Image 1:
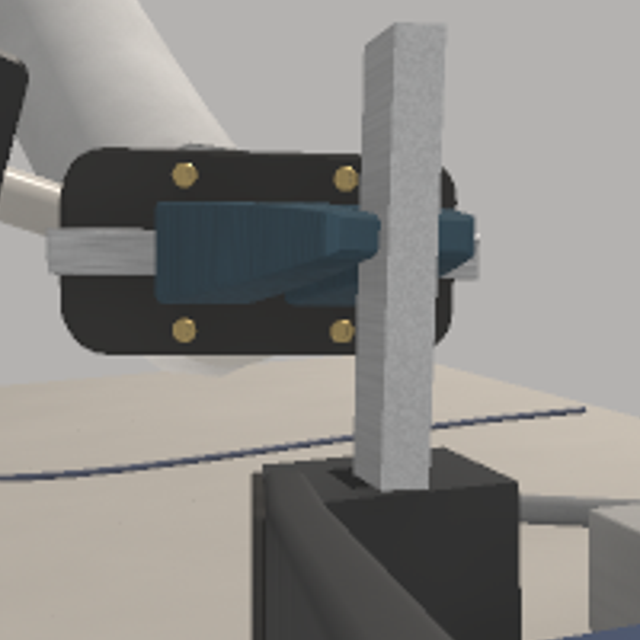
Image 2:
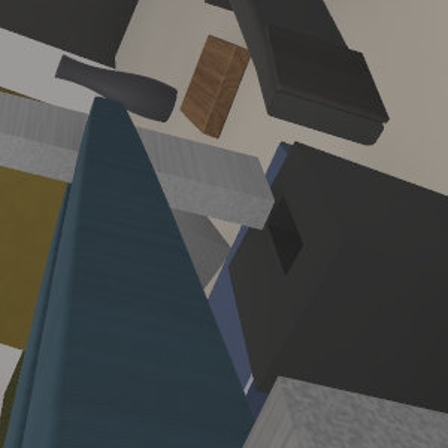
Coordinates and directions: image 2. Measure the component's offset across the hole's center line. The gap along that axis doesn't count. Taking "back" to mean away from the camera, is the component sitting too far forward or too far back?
too far back
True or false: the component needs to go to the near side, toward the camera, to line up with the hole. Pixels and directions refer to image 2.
True
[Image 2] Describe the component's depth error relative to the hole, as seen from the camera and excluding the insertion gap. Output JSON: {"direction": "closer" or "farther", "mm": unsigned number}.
{"direction": "farther", "mm": 12.1}
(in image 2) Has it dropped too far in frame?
No
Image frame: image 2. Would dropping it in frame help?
Yes
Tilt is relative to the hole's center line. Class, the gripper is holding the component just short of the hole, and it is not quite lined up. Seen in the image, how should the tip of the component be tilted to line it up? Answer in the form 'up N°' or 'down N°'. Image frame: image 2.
down 5°
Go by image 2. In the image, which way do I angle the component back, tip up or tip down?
Tip down
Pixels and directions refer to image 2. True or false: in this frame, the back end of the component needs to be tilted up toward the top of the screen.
True
